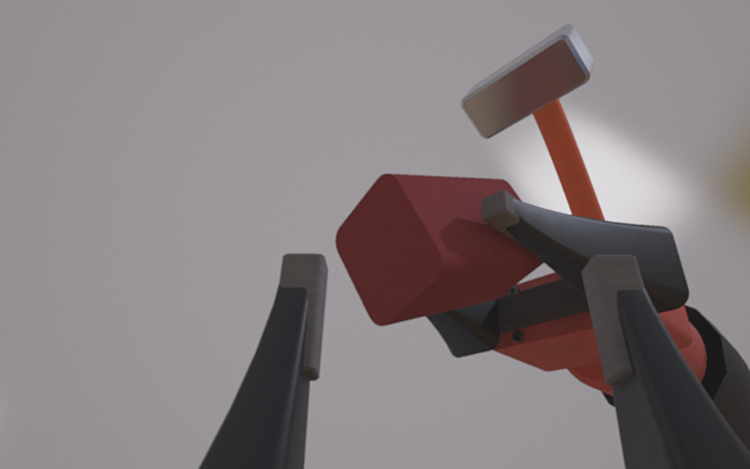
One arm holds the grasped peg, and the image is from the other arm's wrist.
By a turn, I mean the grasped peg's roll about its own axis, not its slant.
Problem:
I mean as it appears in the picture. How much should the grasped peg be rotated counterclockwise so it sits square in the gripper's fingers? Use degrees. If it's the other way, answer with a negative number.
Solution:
-17
